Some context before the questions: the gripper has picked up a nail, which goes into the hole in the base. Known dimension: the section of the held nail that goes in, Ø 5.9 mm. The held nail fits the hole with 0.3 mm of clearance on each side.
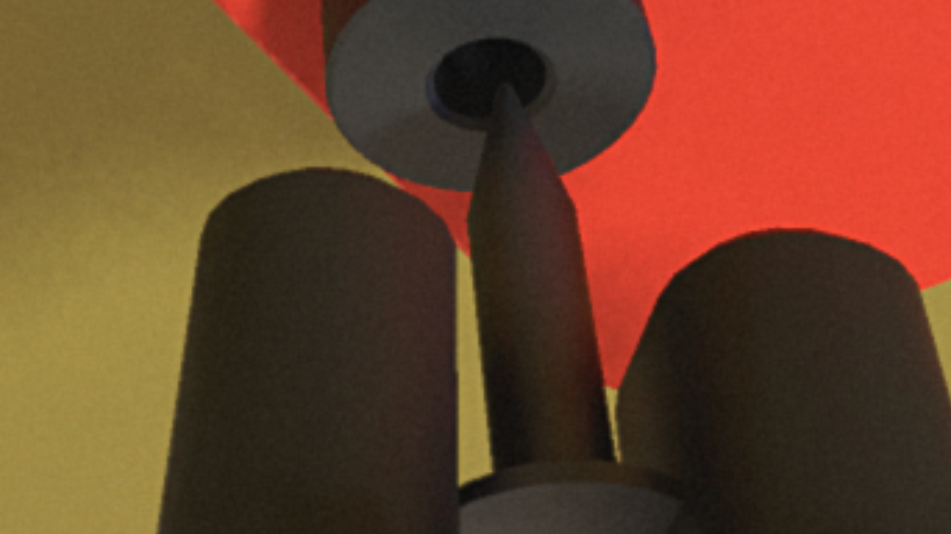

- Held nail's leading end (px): [504, 88]
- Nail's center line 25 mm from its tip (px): [559, 508]
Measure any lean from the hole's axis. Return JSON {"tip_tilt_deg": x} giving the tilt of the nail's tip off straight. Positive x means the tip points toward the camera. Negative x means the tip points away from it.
{"tip_tilt_deg": 5}
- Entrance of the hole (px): [490, 85]
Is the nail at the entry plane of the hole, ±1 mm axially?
Yes
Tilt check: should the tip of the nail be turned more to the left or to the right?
left
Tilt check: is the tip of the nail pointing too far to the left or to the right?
right
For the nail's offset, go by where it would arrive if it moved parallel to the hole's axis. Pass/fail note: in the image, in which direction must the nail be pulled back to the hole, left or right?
Left
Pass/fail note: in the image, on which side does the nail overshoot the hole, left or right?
Right
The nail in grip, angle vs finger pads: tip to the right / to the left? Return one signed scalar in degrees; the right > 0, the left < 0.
-5
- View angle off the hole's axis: 46°
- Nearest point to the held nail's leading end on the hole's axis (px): [491, 88]
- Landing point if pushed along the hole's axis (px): [504, 86]
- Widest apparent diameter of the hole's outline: 114 px
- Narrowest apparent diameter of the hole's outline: 80 px
